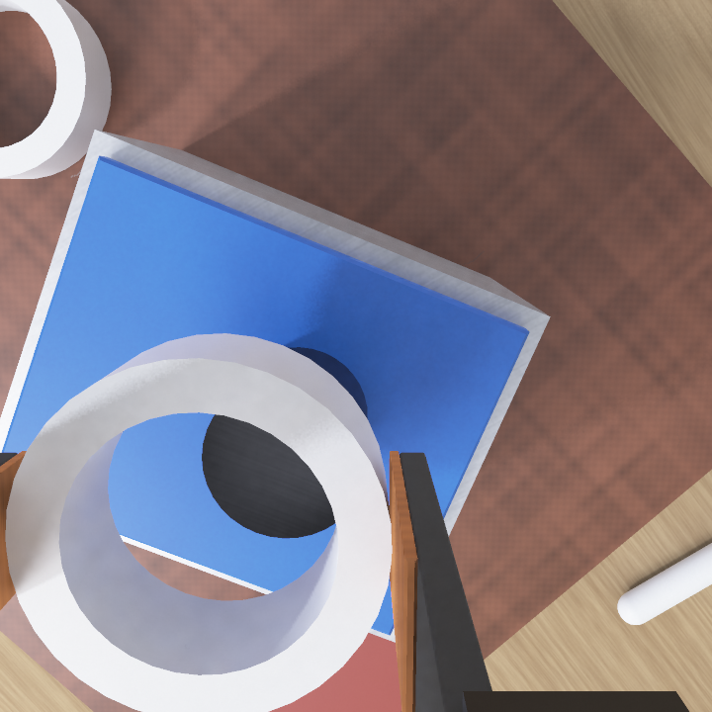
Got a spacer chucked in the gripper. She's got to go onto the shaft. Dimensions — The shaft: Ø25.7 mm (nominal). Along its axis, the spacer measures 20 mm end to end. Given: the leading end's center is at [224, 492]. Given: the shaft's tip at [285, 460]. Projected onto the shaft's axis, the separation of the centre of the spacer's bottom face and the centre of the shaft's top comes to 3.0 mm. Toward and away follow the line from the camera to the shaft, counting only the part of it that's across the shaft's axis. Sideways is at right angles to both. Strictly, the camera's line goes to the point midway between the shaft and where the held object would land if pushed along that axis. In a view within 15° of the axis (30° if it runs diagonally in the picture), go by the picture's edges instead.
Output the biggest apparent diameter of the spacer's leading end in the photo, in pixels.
324 px

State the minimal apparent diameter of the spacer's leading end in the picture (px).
304 px

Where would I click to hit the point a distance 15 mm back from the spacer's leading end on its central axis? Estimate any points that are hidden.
[206, 532]

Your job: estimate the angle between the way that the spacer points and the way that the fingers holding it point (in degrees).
0 degrees

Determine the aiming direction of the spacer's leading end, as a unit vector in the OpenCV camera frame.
[0.00, -0.18, 0.98]

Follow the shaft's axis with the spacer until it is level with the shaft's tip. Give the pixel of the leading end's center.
[228, 485]

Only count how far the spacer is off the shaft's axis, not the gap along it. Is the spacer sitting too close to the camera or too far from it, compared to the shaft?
Too far

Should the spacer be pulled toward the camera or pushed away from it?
pulled

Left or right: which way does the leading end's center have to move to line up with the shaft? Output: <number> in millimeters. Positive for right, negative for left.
7

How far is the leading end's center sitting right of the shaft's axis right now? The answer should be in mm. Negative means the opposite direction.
-7
